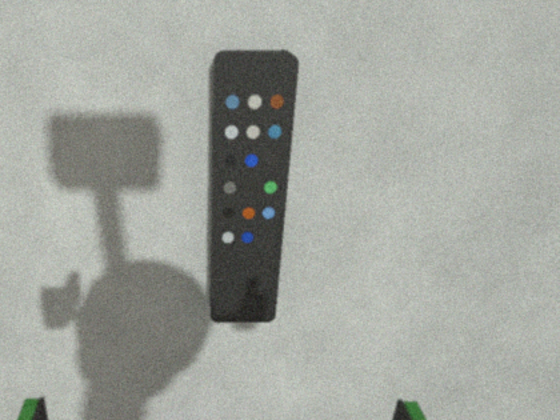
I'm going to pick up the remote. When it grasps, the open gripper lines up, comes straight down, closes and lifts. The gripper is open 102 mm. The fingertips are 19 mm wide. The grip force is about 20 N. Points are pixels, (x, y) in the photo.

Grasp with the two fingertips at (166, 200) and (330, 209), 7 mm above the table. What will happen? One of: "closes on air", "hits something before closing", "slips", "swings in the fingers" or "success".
success
